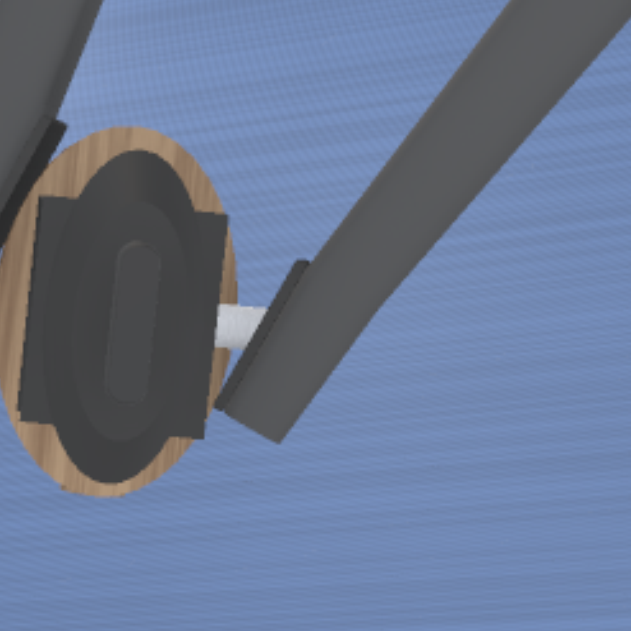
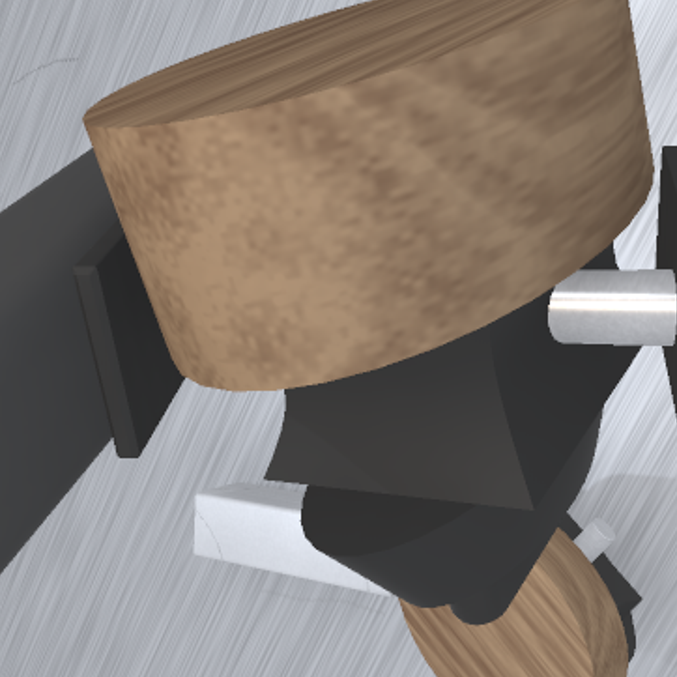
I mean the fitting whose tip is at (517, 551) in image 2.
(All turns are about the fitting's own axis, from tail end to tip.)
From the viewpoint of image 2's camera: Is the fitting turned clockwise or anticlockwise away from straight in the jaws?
Clockwise
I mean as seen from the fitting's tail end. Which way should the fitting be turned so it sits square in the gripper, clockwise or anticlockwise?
Anticlockwise
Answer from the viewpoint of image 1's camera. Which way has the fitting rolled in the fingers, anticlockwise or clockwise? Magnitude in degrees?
24° anticlockwise
